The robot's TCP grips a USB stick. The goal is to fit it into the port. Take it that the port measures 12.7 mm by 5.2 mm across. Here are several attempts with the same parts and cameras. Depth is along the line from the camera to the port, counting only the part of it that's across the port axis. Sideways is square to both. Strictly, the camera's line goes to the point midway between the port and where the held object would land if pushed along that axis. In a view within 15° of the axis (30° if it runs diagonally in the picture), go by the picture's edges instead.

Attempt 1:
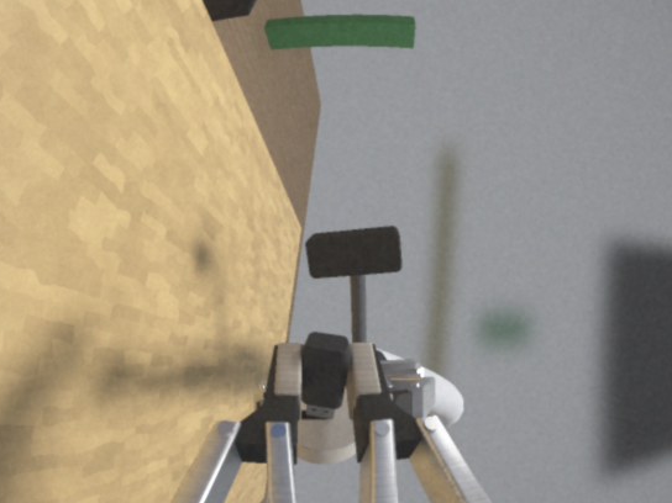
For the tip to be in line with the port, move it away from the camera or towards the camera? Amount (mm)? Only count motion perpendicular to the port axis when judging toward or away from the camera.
towards, 0.2 mm
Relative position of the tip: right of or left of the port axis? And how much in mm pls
right, 2.0 mm
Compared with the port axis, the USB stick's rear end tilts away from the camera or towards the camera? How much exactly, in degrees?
0.0°
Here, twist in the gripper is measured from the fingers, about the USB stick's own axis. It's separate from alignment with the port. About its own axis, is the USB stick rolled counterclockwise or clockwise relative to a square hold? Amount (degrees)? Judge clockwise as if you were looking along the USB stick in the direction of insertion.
clockwise, 12.2°
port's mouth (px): [315, 414]

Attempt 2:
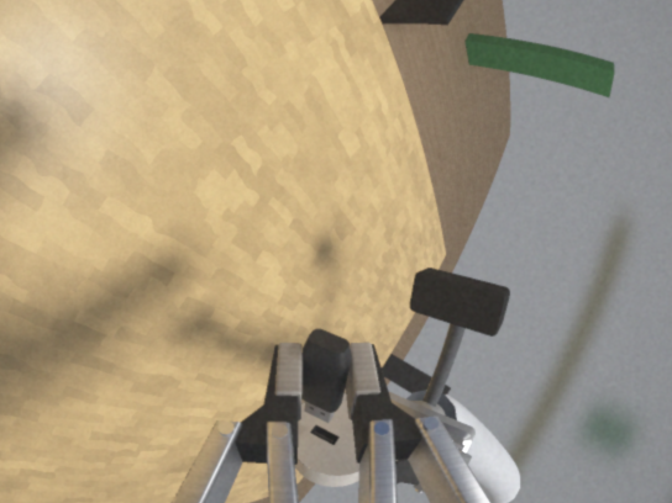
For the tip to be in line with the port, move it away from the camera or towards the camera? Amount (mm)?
towards, 4.2 mm
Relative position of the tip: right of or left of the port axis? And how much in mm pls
left, 3.7 mm
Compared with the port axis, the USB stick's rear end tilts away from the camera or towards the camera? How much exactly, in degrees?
away, 1.2°
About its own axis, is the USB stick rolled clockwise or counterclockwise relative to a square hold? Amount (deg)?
clockwise, 31.1°
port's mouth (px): [324, 434]

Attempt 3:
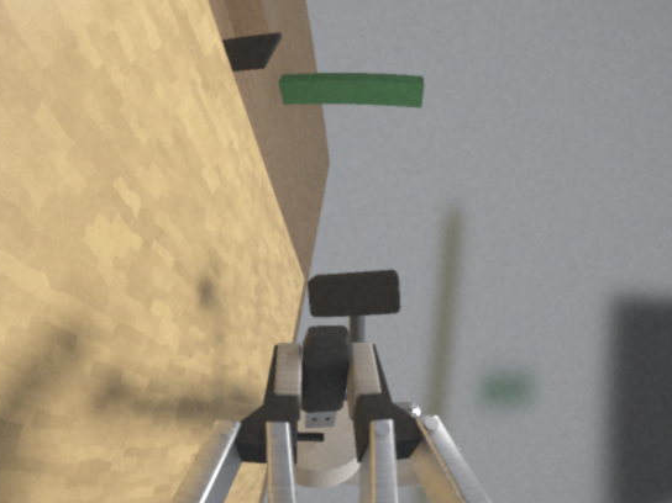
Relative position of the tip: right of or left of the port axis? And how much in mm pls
right, 3.9 mm
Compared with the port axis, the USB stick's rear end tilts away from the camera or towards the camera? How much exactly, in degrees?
away, 3.1°
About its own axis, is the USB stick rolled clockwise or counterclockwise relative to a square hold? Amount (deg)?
counterclockwise, 5.5°
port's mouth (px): [309, 436]

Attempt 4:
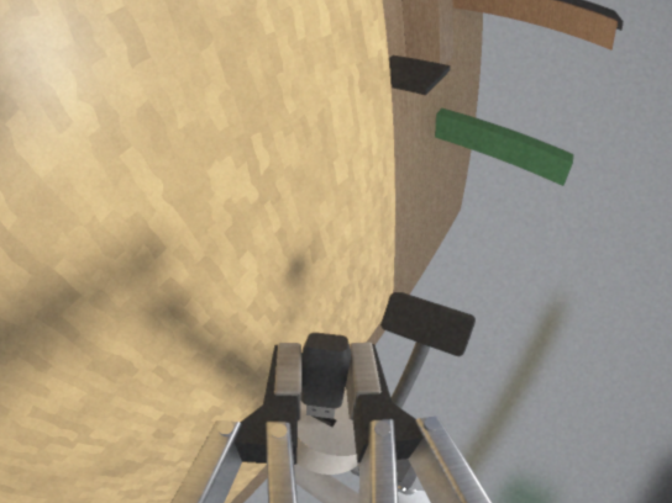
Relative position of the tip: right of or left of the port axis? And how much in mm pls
left, 1.5 mm
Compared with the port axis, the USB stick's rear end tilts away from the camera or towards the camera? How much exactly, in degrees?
towards, 13.8°
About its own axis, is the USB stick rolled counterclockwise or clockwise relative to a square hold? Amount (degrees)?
clockwise, 9.3°
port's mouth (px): [322, 417]

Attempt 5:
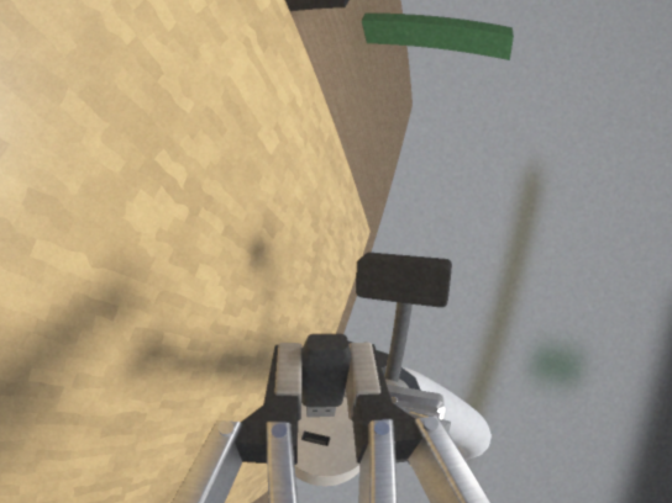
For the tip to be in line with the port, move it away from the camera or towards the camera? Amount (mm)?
towards, 6.3 mm
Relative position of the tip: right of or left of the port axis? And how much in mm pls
right, 1.0 mm
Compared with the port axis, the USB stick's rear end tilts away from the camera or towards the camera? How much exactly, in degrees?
away, 1.4°
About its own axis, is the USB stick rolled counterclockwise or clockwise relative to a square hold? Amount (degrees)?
0.0°
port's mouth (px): [315, 438]

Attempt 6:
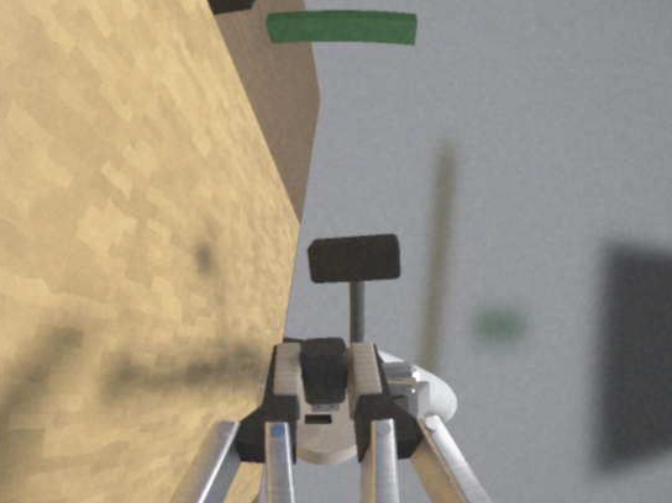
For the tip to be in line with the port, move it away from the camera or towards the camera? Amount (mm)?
towards, 0.5 mm
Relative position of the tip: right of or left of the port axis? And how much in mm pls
right, 2.8 mm
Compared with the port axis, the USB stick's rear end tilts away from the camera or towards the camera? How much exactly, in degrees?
towards, 4.8°
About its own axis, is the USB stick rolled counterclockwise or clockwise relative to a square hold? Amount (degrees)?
counterclockwise, 0.2°
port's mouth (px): [318, 419]

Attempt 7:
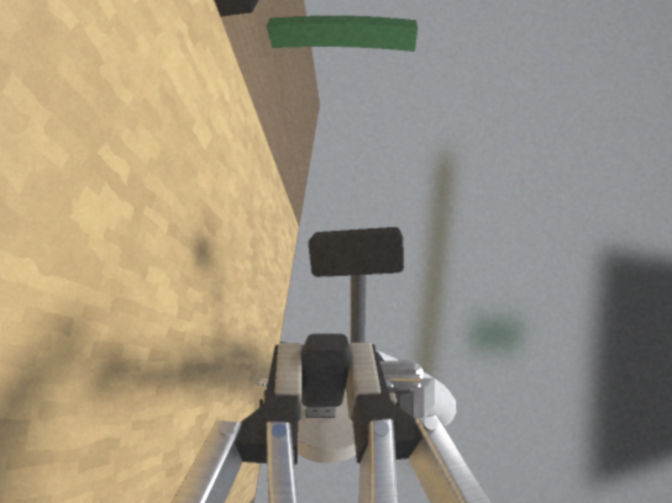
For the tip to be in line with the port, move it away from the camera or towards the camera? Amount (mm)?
0.0 mm
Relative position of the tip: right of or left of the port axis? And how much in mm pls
0.0 mm
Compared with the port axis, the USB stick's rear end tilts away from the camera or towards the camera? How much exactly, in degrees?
0.0°
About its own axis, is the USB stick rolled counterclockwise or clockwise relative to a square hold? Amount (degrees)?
0.0°
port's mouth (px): [320, 413]

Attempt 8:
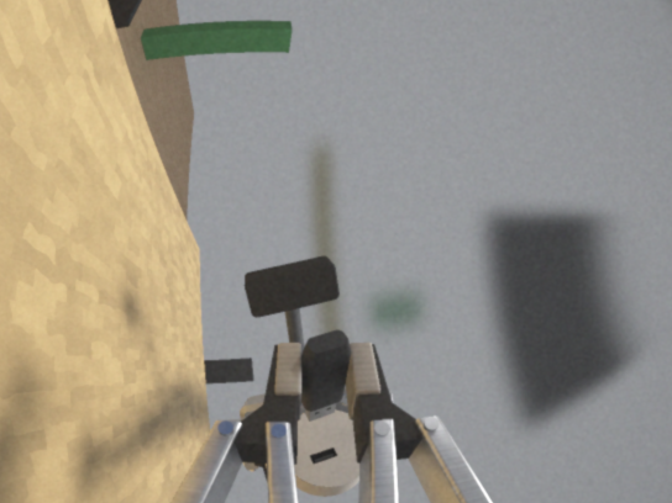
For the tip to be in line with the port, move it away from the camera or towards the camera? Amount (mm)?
towards, 8.2 mm
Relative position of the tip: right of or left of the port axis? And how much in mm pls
left, 5.9 mm
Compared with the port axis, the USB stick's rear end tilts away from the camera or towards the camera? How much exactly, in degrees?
towards, 0.9°
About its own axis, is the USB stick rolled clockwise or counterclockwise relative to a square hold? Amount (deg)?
counterclockwise, 23.1°
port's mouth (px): [323, 455]
